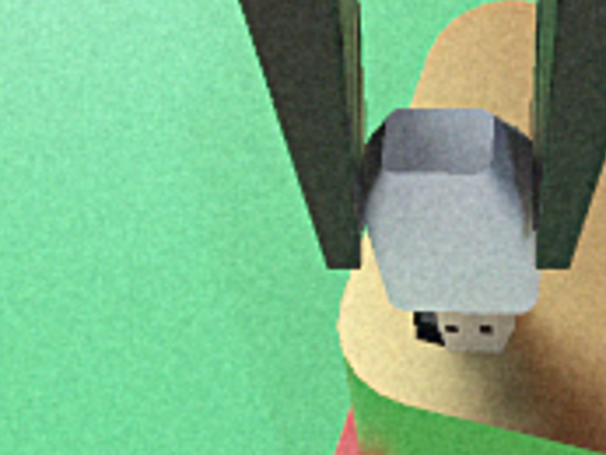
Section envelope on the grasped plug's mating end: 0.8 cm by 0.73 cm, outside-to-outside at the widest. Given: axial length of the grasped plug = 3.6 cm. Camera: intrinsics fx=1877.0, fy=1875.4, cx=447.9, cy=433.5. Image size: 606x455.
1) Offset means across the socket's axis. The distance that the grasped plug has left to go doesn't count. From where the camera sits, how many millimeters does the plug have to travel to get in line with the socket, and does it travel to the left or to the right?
2.5 mm, to the left
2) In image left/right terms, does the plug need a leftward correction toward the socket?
Yes
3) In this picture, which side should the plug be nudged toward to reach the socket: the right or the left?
It should be nudged toward the left.
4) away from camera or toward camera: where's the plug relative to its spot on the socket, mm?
toward camera, 1.0 mm
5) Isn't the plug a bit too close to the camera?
Yes
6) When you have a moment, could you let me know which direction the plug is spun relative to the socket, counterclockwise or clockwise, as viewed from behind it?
Counterclockwise
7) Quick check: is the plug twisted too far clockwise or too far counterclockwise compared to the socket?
counterclockwise
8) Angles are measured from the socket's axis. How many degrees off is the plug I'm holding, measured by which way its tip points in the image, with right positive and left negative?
5°
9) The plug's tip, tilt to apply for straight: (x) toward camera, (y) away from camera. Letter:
x
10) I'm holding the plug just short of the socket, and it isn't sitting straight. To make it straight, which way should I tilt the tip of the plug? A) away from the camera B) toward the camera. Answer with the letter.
B
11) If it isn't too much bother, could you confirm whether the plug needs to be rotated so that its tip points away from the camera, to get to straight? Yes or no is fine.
No
